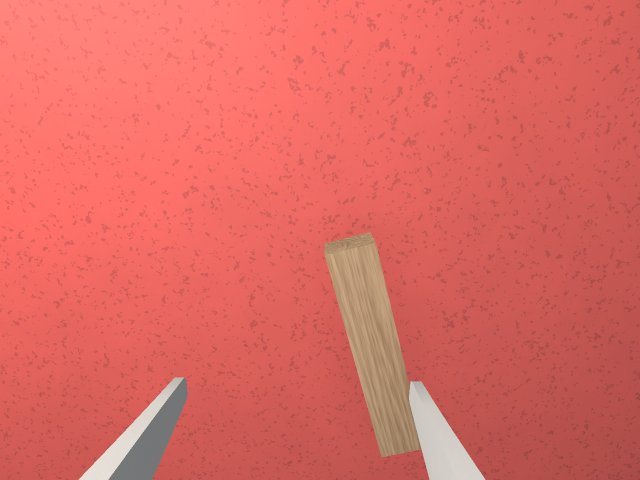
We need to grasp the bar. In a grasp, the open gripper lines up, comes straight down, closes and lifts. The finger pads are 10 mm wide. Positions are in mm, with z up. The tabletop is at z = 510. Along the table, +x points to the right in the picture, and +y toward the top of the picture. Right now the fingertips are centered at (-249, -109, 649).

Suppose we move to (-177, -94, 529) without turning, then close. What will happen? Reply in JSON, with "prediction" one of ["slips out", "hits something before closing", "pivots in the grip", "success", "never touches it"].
{"prediction": "hits something before closing"}

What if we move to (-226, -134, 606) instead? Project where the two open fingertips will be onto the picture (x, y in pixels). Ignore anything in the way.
(261, 370) and (429, 372)

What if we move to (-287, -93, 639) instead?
(107, 339) and (322, 343)

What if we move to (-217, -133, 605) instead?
(276, 368) and (444, 371)

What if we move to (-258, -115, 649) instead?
(168, 396) and (388, 399)

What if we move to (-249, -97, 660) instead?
(173, 378) and (418, 381)

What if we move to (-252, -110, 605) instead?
(211, 333) and (385, 335)

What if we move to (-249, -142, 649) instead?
(194, 446) and (404, 450)

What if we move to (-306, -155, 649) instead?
(76, 465) and (280, 469)
